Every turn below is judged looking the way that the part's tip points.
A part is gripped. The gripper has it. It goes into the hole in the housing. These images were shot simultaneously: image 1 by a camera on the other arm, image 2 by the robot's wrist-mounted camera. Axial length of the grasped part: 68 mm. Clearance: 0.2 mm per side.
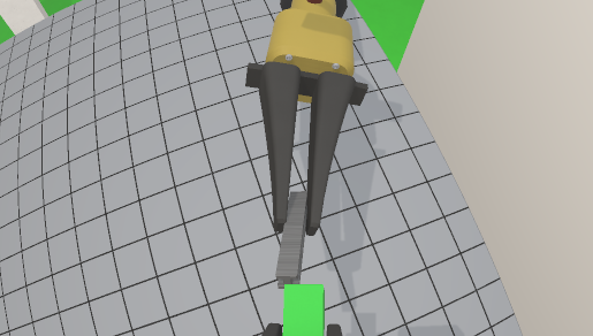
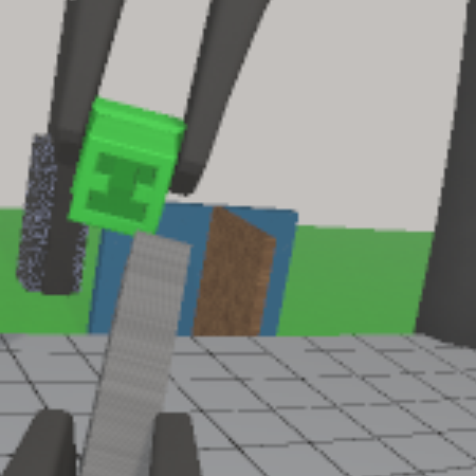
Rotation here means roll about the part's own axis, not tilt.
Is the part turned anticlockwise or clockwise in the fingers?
Clockwise

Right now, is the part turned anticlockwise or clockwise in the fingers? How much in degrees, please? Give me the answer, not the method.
15 deg clockwise

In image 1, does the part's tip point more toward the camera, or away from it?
Toward
